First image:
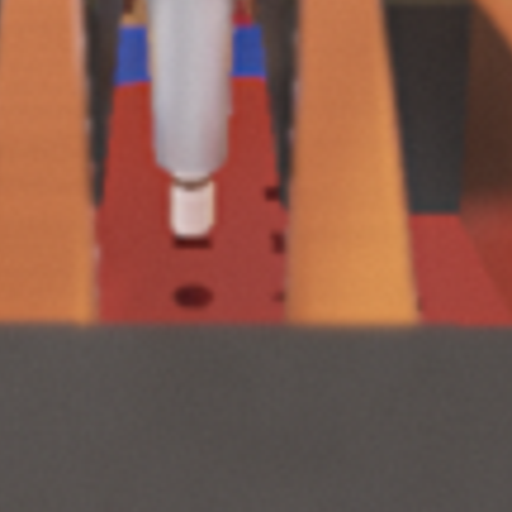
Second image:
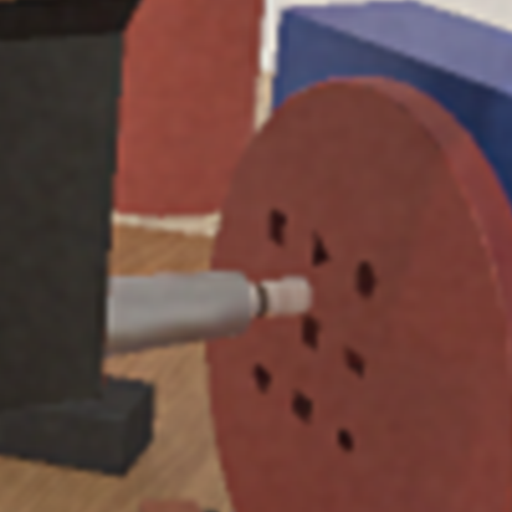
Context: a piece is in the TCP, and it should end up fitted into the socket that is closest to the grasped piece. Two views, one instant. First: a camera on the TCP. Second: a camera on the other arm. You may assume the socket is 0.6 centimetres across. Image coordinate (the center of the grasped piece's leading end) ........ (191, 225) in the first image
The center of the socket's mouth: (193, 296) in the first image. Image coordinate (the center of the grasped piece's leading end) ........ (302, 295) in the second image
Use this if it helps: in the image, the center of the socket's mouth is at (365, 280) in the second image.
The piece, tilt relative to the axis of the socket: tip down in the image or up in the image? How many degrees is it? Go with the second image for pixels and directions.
0.0°
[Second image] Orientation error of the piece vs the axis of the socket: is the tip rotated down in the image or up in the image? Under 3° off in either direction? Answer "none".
none
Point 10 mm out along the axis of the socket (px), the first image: (193, 235)
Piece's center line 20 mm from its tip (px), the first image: (190, 96)
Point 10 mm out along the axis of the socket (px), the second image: (307, 286)
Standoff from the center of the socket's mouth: 1.08 cm
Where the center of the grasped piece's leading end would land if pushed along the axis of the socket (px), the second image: (365, 288)
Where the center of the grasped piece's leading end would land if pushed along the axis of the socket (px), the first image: (191, 291)
